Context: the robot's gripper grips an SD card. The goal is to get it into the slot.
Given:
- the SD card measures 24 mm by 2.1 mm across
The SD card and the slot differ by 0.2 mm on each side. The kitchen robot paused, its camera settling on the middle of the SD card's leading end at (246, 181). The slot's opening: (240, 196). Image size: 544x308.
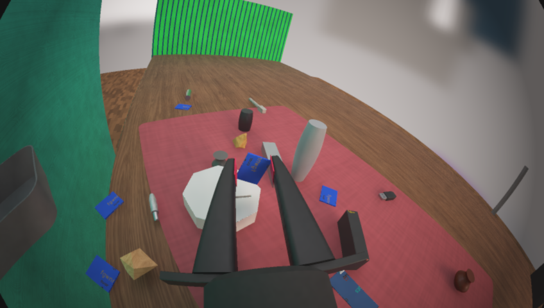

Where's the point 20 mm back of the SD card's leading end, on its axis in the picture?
(254, 166)
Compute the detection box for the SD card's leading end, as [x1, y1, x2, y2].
[235, 177, 257, 185]
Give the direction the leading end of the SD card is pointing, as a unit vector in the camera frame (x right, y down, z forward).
[-0.48, 0.76, 0.44]
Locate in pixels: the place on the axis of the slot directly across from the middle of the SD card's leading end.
(242, 184)
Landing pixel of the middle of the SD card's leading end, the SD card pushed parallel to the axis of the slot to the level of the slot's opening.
(243, 193)
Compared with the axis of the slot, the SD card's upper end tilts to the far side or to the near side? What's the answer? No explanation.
Far side
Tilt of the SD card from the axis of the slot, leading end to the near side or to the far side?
Near side
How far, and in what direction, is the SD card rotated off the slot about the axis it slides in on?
11 degrees clockwise
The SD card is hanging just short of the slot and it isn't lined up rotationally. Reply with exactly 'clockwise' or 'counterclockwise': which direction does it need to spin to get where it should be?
counterclockwise
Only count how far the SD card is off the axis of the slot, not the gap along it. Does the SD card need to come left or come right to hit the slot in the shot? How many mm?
Left, 3.4 mm
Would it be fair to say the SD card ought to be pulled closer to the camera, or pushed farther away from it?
pulled
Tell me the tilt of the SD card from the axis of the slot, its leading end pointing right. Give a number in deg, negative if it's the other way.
-16
